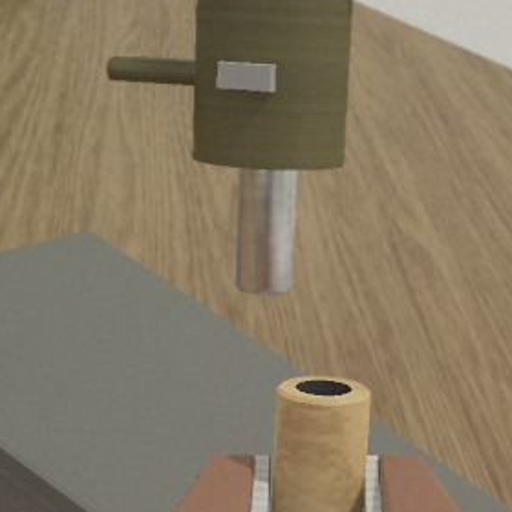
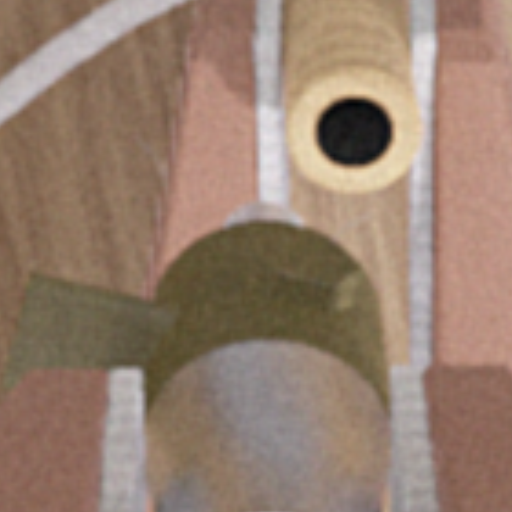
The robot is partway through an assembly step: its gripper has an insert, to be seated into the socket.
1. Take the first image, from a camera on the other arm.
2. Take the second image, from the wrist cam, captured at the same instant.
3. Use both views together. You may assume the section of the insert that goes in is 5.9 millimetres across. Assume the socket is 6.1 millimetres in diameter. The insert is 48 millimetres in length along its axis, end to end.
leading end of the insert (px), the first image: (263, 289)
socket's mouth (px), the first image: (323, 387)
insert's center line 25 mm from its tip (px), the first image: (273, 40)
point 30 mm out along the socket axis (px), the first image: (338, 104)
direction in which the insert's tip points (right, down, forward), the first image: [-0.05, 0.97, 0.25]
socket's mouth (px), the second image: (354, 132)
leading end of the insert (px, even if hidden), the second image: (263, 235)
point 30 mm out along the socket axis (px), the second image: (373, 325)
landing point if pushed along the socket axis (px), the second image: (261, 169)
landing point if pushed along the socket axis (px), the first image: (259, 392)

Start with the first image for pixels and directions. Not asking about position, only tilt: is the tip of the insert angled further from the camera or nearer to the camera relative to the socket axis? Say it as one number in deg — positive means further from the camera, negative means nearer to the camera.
0

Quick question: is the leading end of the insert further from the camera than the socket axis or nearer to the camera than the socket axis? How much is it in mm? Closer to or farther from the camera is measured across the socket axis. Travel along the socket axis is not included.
nearer, 2.8 mm

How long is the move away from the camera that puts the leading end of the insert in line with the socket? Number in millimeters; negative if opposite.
2.8

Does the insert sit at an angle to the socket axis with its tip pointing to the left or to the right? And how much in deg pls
0°
